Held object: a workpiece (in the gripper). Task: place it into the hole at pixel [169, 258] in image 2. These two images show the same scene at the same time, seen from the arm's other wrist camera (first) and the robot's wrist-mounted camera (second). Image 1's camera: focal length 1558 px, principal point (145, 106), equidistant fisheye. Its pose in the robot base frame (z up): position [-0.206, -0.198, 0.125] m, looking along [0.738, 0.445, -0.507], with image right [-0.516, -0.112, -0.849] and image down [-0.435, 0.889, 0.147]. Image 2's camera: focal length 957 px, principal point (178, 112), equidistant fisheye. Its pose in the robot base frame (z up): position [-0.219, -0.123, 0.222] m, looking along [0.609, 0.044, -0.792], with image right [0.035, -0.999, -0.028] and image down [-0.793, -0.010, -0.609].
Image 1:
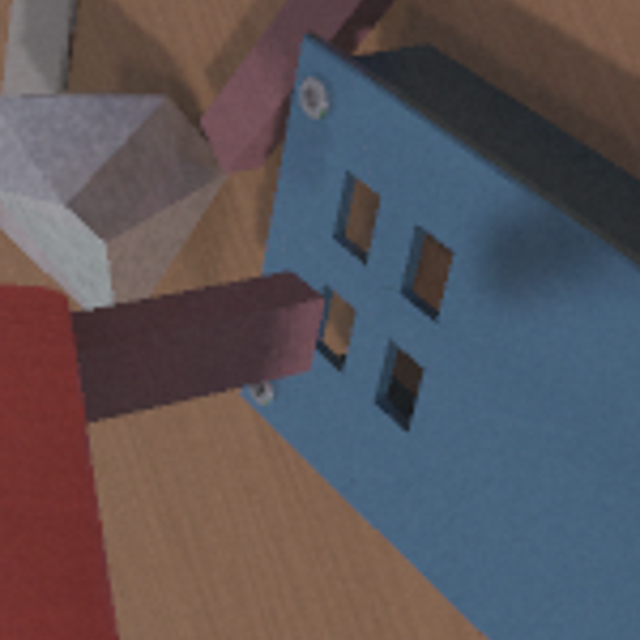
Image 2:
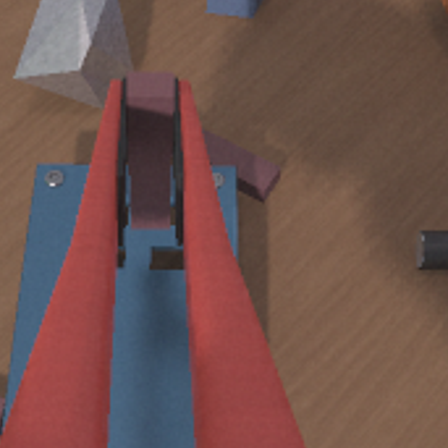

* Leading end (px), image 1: (300, 320)
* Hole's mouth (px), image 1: (426, 273)
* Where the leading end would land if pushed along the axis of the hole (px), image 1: (404, 291)
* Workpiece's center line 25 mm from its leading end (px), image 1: (96, 364)
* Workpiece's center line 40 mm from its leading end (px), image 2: (150, 111)
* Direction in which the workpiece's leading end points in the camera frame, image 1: [0.85, -0.10, 0.52]
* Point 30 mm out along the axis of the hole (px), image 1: (196, 336)
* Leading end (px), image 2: (150, 218)
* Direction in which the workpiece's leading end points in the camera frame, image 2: [-0.02, 0.61, 0.79]
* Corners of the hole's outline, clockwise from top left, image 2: (150, 246), (188, 247), (187, 270), (149, 269)
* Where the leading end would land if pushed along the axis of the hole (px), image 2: (153, 248)

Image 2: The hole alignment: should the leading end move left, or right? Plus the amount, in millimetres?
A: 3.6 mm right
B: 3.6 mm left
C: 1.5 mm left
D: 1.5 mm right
A

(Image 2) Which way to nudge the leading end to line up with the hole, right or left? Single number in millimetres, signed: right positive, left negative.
3.6

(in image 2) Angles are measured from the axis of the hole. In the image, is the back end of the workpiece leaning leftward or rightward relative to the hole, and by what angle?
Rightward, 3°

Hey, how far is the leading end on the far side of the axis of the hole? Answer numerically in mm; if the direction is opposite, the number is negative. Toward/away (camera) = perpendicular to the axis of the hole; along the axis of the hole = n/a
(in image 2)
3.1

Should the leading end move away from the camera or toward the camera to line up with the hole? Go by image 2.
Toward

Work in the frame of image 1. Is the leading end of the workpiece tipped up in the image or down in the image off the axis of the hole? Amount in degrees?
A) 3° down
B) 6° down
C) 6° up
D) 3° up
A

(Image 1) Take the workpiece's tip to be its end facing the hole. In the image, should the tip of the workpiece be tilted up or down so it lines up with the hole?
up
